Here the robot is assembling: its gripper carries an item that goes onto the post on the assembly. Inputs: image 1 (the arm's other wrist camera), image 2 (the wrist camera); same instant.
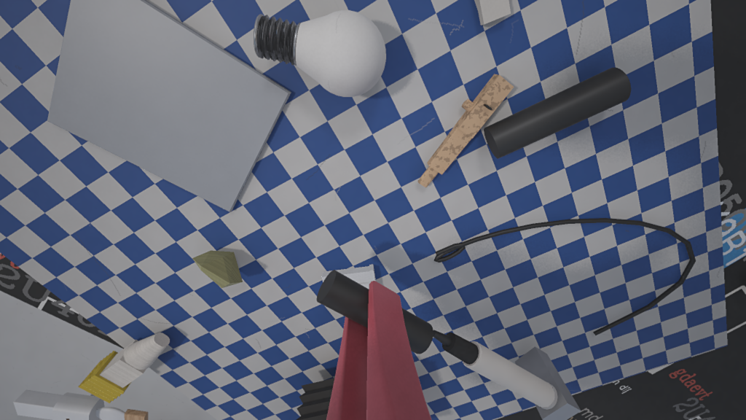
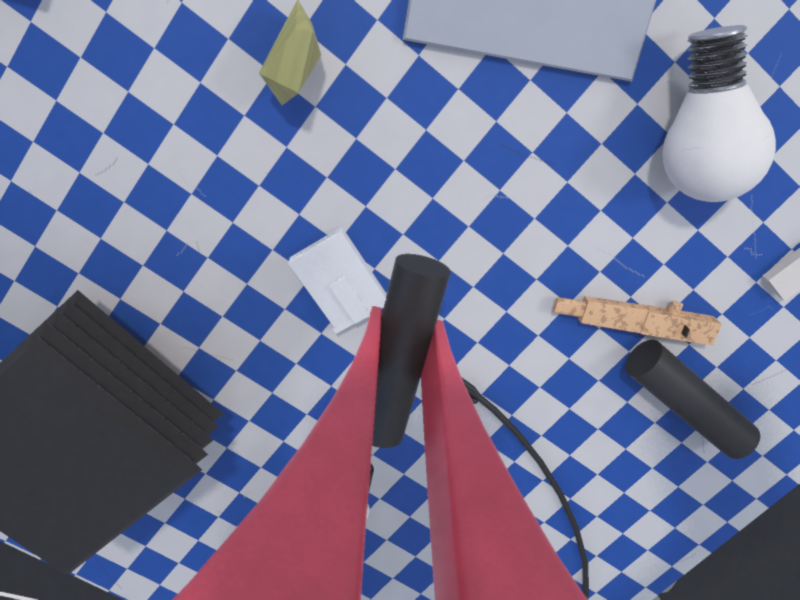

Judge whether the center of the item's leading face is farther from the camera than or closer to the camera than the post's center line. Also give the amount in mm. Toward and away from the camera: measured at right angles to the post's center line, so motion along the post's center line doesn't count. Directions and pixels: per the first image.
8.4 mm closer
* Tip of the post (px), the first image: (433, 333)
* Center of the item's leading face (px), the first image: (422, 338)
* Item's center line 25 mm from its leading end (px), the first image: (378, 314)
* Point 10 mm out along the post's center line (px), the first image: (417, 324)
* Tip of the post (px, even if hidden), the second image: (366, 440)
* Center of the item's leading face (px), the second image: (378, 432)
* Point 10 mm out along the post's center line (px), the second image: (373, 412)
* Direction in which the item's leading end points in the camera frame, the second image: [-0.23, 0.89, 0.40]
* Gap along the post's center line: 10.0 mm
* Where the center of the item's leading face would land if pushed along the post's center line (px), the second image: (370, 460)
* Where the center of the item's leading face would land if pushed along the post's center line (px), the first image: (439, 347)
